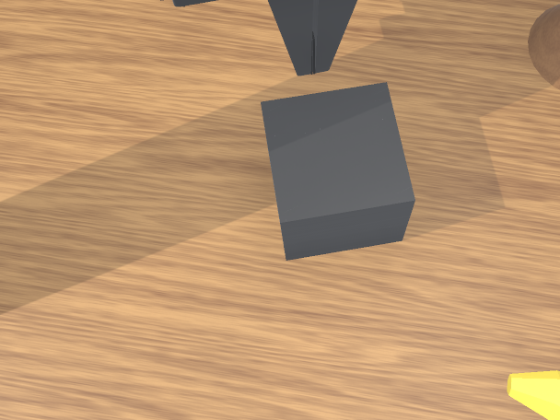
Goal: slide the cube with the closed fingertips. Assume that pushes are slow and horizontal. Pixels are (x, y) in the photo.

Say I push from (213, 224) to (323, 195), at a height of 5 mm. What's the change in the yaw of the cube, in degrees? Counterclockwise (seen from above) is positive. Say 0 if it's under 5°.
0
